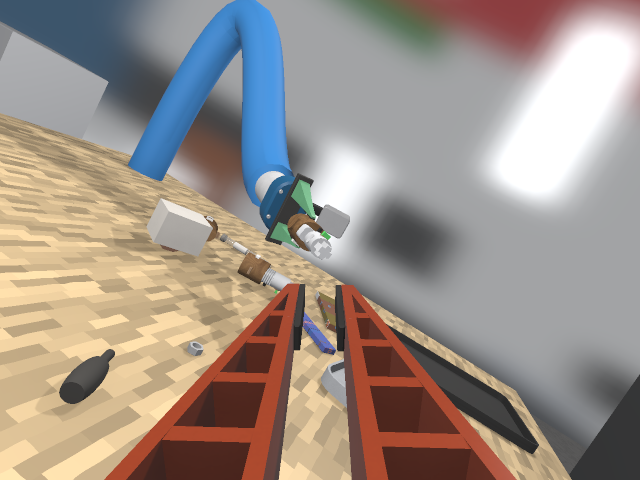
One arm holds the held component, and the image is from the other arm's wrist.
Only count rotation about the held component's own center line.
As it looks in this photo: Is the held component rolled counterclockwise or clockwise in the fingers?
Clockwise

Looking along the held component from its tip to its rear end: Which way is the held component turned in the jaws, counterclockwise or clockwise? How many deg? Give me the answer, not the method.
Clockwise, 17.1°

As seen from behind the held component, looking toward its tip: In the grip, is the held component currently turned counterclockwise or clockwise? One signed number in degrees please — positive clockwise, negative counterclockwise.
-17.1
